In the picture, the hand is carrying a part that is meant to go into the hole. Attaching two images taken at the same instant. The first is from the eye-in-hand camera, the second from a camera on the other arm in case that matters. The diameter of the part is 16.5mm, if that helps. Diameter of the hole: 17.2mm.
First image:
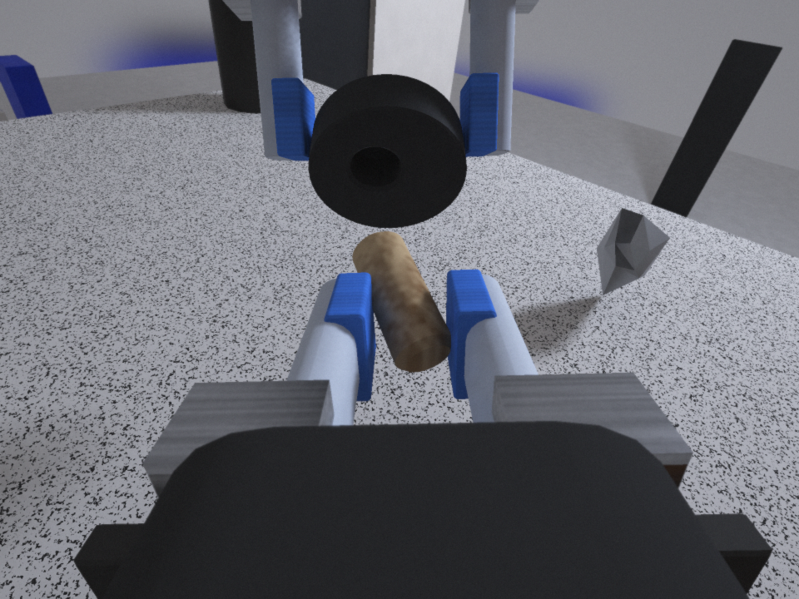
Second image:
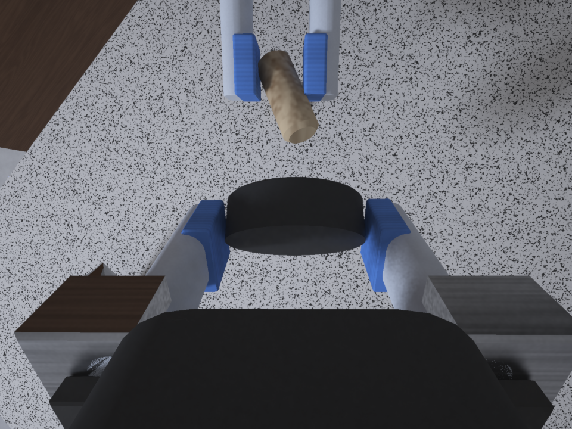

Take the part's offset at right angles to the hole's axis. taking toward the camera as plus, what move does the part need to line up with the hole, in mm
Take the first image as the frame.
+2 mm
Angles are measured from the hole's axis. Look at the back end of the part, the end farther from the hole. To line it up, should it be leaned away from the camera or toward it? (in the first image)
Away
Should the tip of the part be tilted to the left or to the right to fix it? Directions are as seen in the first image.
The tip should be tilted to the right.
